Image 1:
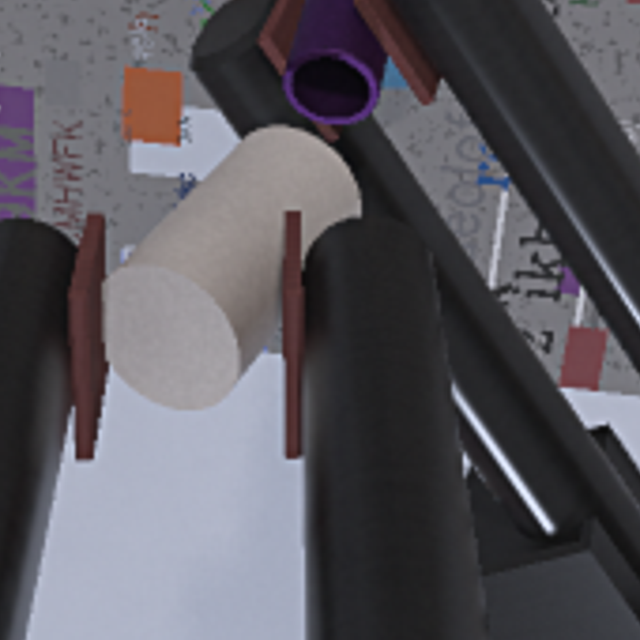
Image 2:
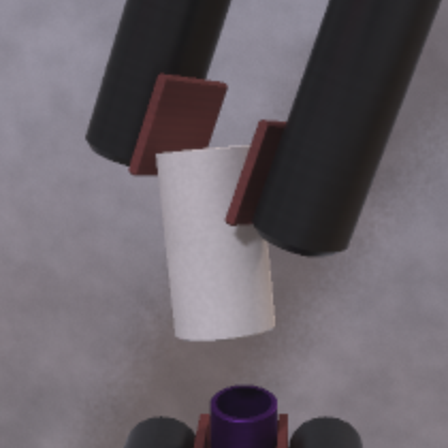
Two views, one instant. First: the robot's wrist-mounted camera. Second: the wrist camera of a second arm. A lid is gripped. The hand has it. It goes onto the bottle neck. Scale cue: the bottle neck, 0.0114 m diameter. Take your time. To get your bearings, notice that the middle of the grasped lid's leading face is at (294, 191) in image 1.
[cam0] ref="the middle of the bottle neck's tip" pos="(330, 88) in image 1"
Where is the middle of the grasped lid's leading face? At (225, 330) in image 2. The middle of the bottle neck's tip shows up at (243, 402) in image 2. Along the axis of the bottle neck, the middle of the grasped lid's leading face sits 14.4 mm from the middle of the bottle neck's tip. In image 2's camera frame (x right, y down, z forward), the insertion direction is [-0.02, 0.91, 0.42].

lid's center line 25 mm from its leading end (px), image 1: (185, 314)
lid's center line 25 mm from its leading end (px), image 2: (209, 175)
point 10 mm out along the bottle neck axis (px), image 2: (243, 350)
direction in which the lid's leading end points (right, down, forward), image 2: [0.09, 0.99, 0.12]
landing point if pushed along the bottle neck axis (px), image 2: (226, 406)
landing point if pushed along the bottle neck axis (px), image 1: (317, 105)

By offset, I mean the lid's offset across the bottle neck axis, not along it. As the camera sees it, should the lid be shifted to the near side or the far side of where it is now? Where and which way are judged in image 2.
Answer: the far side

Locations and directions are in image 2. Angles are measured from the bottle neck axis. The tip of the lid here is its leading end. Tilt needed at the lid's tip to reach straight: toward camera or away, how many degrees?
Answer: Away, 18.3°
